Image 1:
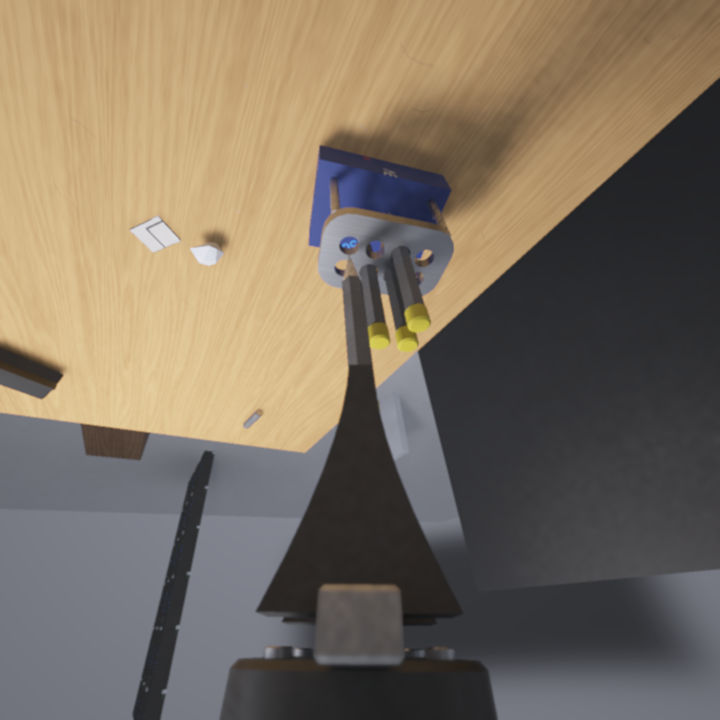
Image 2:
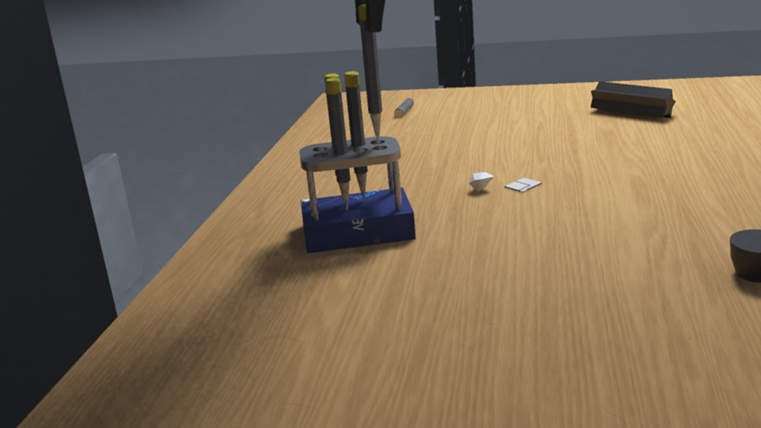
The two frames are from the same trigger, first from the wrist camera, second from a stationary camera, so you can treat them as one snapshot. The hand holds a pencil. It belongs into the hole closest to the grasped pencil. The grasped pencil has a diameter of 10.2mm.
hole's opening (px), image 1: [349, 245]
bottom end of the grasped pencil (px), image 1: [349, 255]
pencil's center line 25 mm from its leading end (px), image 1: [352, 286]
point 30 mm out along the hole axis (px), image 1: [353, 282]
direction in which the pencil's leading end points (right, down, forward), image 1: [-0.08, -0.79, 0.61]
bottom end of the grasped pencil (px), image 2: [378, 142]
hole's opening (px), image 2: [379, 147]
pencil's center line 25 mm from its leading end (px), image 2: [375, 109]
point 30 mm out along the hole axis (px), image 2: [376, 107]
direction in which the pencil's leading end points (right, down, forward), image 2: [0.09, 0.92, 0.38]
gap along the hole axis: 3 mm
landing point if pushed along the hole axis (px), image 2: [378, 146]
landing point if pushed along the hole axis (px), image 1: [348, 252]
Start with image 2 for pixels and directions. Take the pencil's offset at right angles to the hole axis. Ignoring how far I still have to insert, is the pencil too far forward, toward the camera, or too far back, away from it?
It's too far back.
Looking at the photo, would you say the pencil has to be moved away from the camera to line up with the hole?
No
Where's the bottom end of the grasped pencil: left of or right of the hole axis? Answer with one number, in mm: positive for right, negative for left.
-1
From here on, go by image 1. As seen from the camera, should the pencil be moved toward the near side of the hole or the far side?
near
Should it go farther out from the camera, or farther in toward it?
Farther in toward the camera, 4 mm.
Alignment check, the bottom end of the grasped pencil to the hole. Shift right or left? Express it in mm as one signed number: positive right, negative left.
1
